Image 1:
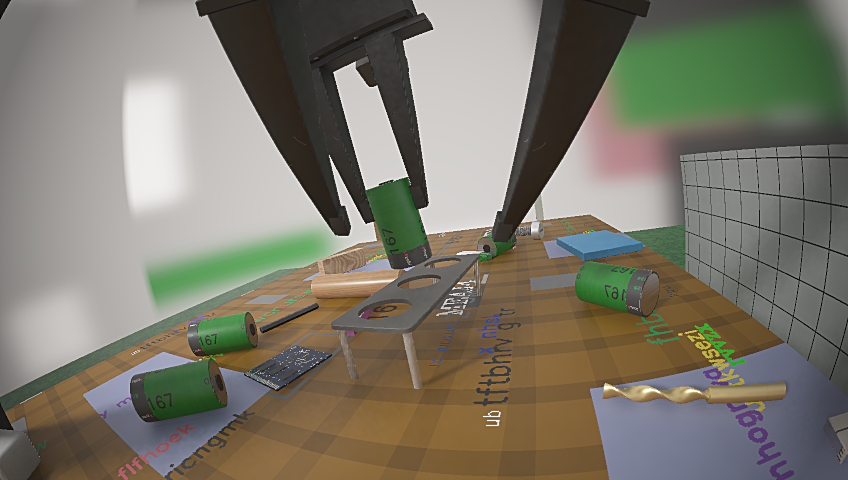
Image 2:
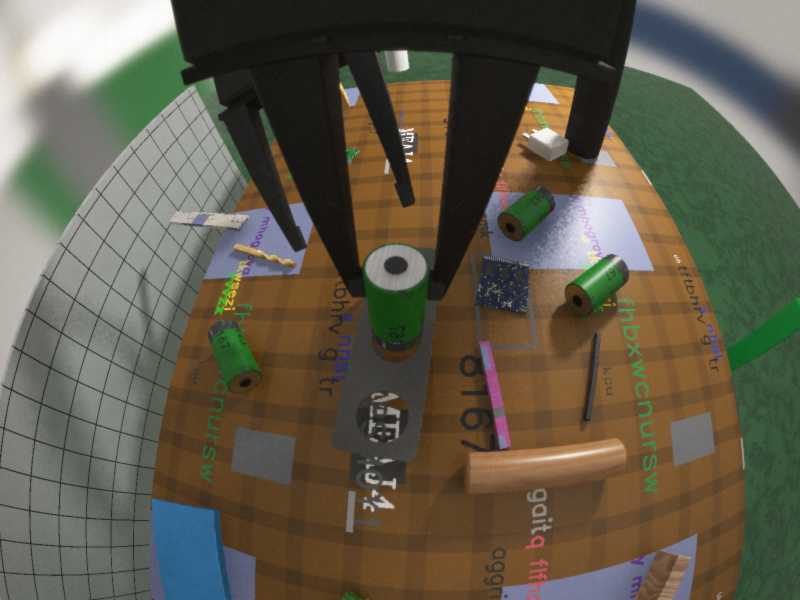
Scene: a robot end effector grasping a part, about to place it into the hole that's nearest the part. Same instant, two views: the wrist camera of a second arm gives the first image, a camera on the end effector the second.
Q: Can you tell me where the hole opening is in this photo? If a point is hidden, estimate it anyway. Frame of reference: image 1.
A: (419, 281)
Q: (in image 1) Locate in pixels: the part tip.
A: (411, 260)
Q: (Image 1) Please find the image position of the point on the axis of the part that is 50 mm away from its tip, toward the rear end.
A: (391, 197)
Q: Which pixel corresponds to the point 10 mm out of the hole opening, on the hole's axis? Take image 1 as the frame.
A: (416, 268)
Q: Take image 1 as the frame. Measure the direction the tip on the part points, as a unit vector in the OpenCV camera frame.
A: [0.29, 0.93, 0.21]
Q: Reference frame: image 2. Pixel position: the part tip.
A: (397, 329)
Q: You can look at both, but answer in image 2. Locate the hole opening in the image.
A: (395, 338)
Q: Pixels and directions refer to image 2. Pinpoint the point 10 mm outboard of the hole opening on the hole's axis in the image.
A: (393, 333)
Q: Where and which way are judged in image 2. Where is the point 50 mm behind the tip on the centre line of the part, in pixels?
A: (396, 280)
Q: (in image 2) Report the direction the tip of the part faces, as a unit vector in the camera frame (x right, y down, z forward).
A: [0.00, 0.58, 0.81]
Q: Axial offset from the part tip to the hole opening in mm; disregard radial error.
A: 16 mm
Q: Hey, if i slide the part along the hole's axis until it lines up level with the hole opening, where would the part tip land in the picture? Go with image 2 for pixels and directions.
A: (400, 339)
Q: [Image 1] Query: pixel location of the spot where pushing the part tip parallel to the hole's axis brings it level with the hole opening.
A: (415, 281)
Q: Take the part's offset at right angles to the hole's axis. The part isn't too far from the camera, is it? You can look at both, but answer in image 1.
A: Yes, it is.
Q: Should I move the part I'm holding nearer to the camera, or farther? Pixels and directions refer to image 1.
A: I should move it nearer.
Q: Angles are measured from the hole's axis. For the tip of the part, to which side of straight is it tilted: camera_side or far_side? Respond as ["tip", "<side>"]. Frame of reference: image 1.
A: ["tip", "far_side"]
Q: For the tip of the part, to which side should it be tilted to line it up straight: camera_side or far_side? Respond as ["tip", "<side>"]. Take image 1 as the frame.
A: ["tip", "camera_side"]
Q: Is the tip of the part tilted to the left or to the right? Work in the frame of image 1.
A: The tip is tilted to the right.
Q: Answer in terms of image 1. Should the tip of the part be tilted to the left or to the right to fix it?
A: The tip should be tilted to the left.
